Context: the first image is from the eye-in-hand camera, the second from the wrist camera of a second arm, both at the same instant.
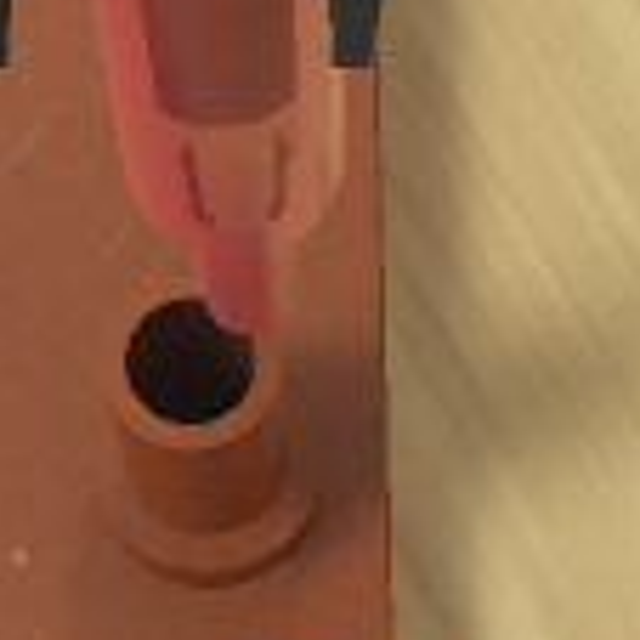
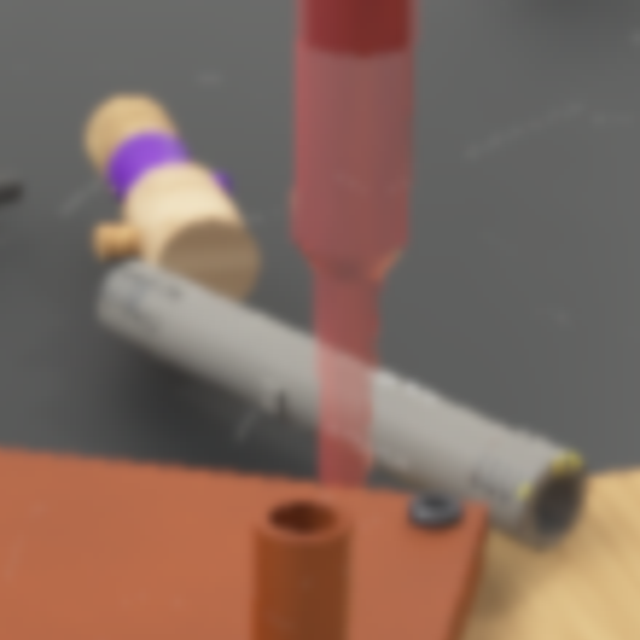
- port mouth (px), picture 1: [190, 361]
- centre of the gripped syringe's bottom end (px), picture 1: [248, 292]
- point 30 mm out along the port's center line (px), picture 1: [160, 189]
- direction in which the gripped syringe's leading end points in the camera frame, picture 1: [0.05, 0.31, 0.95]
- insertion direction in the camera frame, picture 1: [0.05, 0.31, 0.95]
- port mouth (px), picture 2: [303, 517]
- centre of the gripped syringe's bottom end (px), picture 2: [343, 479]
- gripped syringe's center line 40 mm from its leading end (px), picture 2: [356, 49]
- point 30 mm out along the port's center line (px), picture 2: [310, 203]
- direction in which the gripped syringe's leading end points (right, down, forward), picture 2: [-0.05, 0.88, 0.47]
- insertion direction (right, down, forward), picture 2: [-0.05, 0.88, 0.47]
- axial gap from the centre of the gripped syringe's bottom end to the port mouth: 2.9 mm
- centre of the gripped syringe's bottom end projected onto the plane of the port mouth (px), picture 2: [342, 508]
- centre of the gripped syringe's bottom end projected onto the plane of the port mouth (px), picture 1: [250, 308]
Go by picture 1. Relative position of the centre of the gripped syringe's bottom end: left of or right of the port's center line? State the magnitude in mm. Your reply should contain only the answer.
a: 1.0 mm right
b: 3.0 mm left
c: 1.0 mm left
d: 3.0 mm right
d
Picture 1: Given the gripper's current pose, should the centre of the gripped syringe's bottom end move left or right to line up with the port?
left
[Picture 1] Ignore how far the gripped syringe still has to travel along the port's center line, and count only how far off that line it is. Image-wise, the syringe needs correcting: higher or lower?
Lower
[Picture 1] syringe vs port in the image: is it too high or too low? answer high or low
high
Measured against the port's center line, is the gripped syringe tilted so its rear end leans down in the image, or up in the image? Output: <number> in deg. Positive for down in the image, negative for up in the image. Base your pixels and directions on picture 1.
0
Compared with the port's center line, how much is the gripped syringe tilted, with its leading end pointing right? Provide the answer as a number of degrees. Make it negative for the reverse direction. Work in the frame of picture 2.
0
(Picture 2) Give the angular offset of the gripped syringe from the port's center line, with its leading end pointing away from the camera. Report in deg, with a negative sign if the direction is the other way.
0
